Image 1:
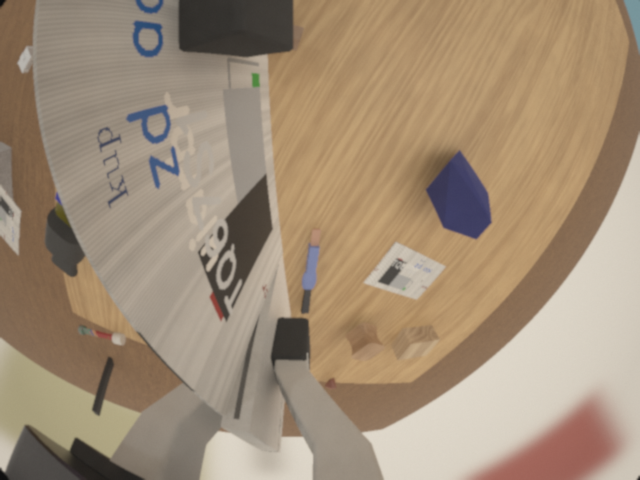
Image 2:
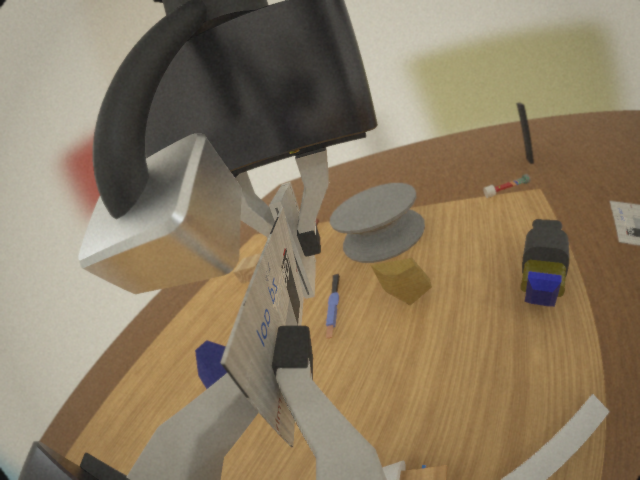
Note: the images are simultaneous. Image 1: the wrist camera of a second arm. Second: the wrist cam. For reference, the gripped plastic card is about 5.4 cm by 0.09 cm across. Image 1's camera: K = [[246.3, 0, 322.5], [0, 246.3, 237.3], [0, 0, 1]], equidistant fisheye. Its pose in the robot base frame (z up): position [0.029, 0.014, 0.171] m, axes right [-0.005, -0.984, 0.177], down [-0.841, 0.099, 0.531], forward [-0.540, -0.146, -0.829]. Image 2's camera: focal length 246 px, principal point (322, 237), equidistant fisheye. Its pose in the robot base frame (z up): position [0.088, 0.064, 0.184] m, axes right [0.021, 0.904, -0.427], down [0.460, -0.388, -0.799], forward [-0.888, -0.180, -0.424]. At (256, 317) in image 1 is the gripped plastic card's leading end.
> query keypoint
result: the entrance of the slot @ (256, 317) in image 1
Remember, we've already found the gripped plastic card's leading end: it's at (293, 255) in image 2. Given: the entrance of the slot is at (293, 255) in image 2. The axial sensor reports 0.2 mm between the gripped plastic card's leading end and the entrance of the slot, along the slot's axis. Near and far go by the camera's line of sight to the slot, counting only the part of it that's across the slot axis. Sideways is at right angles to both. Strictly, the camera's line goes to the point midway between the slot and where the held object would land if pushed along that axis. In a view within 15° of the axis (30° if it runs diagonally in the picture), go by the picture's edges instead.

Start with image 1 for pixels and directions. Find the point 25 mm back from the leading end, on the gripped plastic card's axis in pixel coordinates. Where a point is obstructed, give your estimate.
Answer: (234, 236)
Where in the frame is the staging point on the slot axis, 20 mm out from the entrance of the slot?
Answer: (239, 257)
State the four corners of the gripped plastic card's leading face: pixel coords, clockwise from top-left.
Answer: (279, 256), (282, 256), (225, 410), (221, 408)
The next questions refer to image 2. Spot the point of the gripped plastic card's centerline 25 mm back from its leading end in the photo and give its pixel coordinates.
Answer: (288, 284)
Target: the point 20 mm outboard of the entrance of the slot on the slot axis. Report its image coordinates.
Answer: (289, 277)
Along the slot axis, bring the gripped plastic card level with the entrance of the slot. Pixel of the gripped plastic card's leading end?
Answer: (293, 255)
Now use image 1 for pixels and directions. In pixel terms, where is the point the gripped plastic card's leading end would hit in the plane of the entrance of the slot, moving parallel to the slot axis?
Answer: (256, 317)
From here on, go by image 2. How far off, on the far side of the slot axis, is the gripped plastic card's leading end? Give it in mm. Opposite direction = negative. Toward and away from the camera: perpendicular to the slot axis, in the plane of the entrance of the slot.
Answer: 0.0
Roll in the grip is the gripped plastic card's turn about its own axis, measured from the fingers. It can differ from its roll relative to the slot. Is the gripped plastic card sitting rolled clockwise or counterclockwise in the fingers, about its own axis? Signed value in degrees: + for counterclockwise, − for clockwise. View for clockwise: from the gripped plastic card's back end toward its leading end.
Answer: 6
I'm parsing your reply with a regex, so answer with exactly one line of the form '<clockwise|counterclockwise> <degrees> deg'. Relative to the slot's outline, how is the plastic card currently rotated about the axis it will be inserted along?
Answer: clockwise 7 deg
